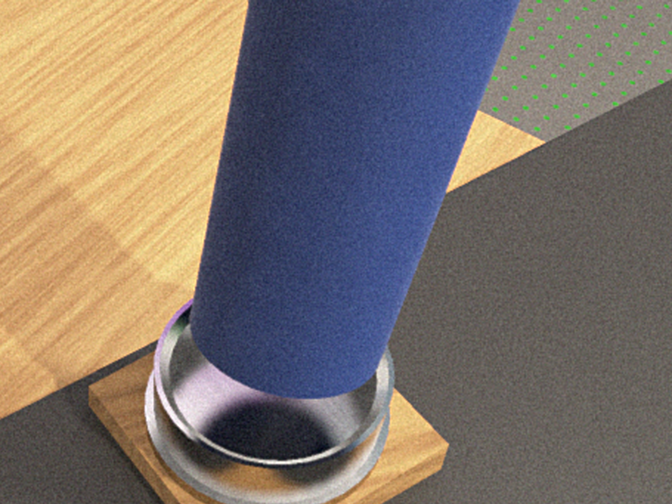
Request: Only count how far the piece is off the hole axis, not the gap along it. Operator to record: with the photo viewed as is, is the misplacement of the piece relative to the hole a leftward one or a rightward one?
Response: Rightward
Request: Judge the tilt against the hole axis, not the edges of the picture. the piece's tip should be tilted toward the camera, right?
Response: no
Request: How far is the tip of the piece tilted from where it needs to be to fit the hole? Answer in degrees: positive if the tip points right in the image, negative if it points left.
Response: -5°
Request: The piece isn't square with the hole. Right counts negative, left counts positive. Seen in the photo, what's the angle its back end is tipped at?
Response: -5°
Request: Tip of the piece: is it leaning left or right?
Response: Left.
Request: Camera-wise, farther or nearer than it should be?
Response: Nearer
